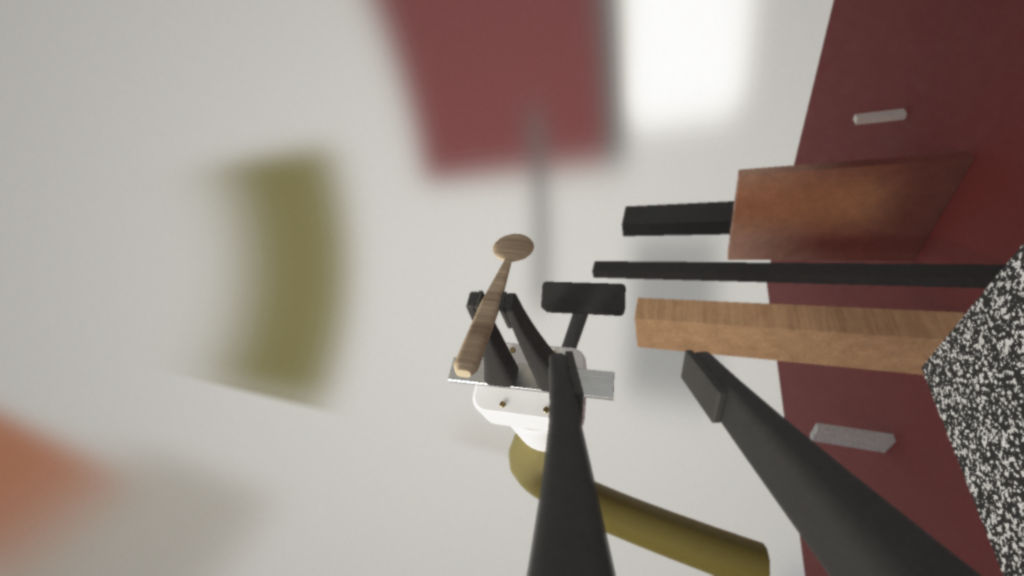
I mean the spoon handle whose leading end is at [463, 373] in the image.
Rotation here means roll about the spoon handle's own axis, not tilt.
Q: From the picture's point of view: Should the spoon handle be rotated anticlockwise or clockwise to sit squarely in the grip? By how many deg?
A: 7 deg anticlockwise
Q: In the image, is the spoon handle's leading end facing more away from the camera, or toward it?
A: toward
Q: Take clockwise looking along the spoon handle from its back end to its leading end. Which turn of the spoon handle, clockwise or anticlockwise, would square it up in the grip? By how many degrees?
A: 7 deg clockwise
